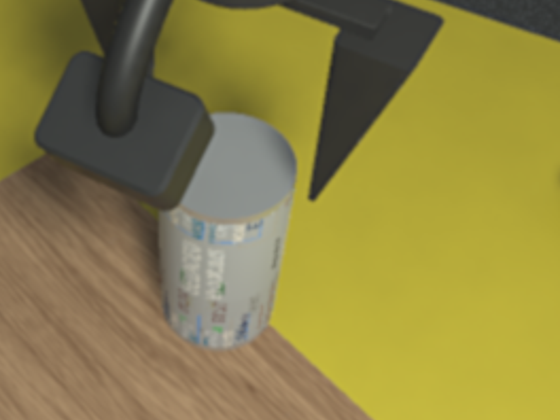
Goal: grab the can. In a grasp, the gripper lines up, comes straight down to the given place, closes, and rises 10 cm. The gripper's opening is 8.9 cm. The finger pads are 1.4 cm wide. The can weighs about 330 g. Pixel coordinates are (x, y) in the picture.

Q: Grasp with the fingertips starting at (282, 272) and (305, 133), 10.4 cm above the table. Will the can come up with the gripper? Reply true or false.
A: false
